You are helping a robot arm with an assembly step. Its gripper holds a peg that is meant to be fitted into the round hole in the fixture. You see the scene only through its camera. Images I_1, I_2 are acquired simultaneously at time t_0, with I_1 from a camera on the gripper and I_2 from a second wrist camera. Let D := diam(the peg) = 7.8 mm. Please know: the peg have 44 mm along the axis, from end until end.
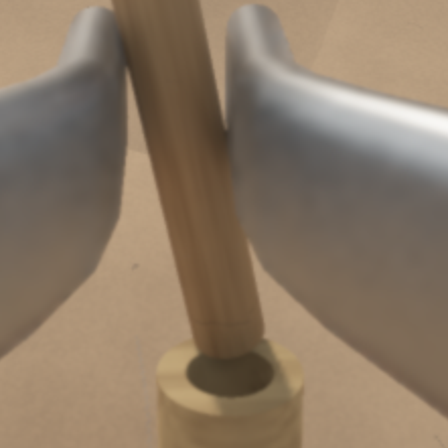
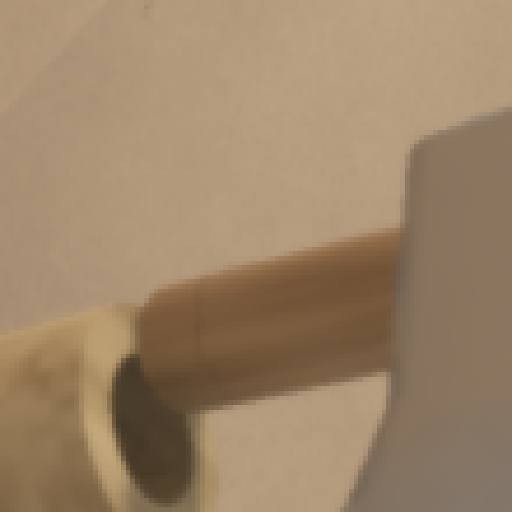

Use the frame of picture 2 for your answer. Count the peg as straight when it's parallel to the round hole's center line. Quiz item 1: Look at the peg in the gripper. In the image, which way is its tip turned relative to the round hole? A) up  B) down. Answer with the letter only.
A
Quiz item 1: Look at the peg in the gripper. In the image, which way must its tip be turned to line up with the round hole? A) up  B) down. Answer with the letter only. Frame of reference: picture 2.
B
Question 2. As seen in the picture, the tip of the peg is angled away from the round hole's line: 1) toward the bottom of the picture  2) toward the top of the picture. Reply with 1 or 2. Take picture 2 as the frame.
2
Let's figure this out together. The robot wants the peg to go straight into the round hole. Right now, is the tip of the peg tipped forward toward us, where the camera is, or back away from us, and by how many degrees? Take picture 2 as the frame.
Back away from us, 15.4 degrees.
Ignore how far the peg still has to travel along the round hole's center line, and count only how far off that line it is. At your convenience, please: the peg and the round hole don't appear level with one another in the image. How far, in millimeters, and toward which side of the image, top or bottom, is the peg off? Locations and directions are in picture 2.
Toward the top, 4.0 mm
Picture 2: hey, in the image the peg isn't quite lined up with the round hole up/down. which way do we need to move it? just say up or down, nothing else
down
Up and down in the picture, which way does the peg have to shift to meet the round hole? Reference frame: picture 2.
Down
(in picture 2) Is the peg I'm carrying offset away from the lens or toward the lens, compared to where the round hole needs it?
It's offset away from the lens.
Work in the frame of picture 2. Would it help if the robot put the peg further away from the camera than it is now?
No
